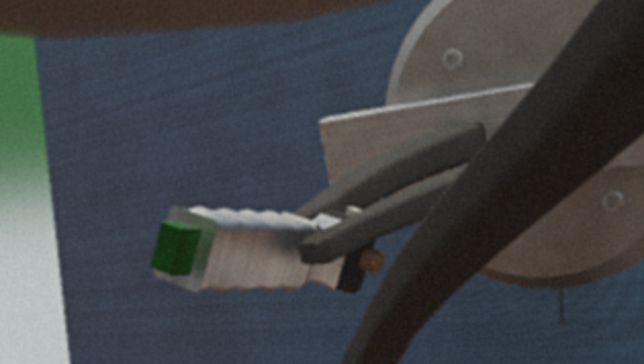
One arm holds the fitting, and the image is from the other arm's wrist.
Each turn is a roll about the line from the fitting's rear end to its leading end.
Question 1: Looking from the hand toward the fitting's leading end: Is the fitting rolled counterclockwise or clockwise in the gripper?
counterclockwise

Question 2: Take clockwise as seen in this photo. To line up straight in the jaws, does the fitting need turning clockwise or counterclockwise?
counterclockwise

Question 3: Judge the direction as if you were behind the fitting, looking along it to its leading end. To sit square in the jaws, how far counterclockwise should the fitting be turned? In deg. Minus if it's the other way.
-22
